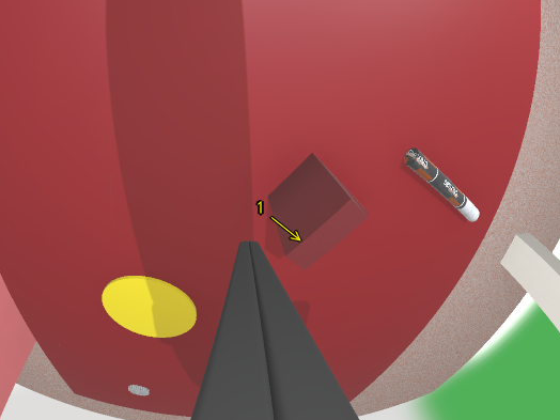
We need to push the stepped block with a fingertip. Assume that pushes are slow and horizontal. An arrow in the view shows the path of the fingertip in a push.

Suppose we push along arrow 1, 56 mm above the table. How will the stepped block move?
It slides, and turns counterclockwise by about 20° (seen from above).
